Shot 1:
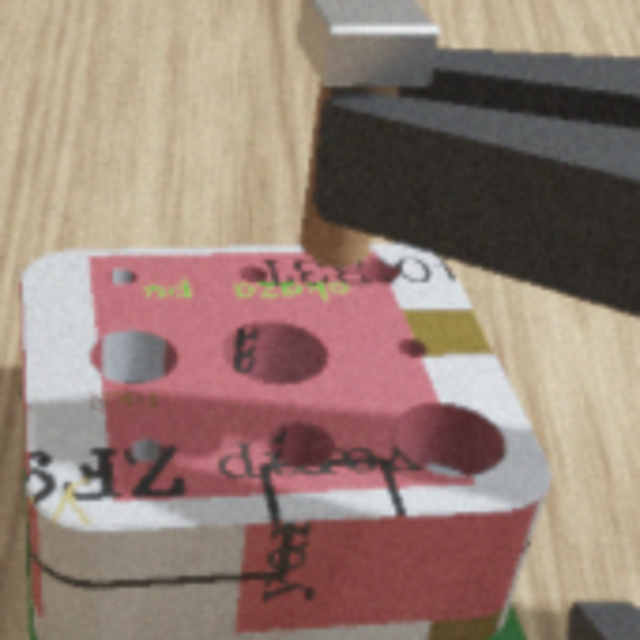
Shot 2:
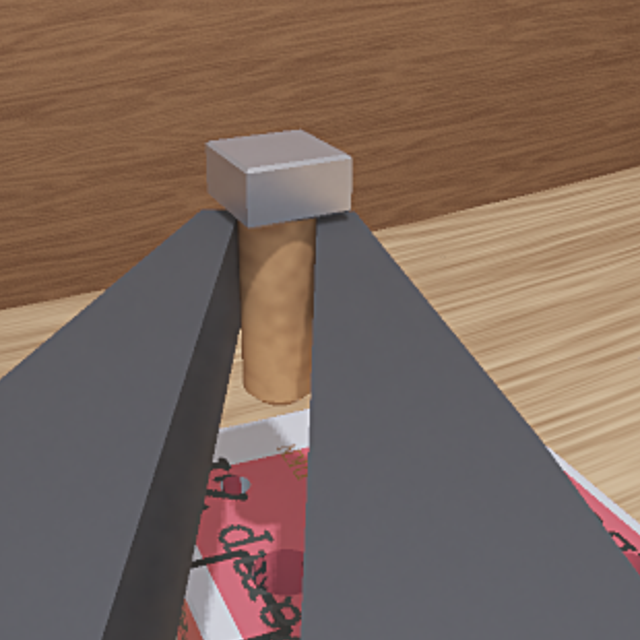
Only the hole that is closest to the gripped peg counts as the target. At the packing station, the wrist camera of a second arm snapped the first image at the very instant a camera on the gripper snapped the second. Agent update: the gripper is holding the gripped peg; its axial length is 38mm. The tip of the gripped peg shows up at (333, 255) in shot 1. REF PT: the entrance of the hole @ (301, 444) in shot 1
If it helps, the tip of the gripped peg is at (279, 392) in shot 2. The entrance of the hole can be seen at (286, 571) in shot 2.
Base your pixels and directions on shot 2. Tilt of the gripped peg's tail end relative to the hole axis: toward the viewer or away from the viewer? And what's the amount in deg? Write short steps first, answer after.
If it were straight, the gripped peg would be seen about 57° from end-on
It's seen about 57° from end-on
Its tail end leans 57 - 57 = 0°
Answer: 0°
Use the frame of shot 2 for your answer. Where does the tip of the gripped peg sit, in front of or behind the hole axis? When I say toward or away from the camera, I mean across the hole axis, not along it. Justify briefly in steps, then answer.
Shot 2: tip at (279, 392), hole at (286, 571)
Shot 1: tip at (333, 255), hole at (301, 444)
Let g be the gap along the axis, d the offset away from shot 2's camera, and s the offset to the right in shot 2
s ≈ -0.6 mm
In shot 2 it looks 26.9 mm out along the axis: 0.71 g + 0.7 d = 26.9
In shot 1 it looks 0.8 mm across the axis (right is positive): -1.0 d + 0.09 s = 0.8
Solving: g = 38.7 mm, d = -0.9 mm
Answer: in front
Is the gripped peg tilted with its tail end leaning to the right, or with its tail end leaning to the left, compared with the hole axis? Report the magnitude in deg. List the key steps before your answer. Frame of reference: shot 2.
Tip at (279, 392)
30 mm back along its center line: (277, 204)
If it were straight, that would be at (277, 204)
The difference has a component of 0.0 px to the right
At about 7.39 px/mm, that's 0.0 / 7.39 = 0.0 mm
Its tail end leans asin(0.0 / 30) = 0° that way
Answer: 0°
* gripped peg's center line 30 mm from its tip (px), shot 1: (361, 64)
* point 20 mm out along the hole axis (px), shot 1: (314, 350)
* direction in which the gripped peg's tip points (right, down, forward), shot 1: [-0.07, 0.73, 0.68]
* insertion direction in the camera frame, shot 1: [-0.07, 0.73, 0.68]
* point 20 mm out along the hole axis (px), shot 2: (284, 485)
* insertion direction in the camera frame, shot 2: [0.00, 0.96, 0.27]
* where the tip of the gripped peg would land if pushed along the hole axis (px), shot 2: (283, 575)
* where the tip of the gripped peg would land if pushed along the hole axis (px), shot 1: (305, 447)
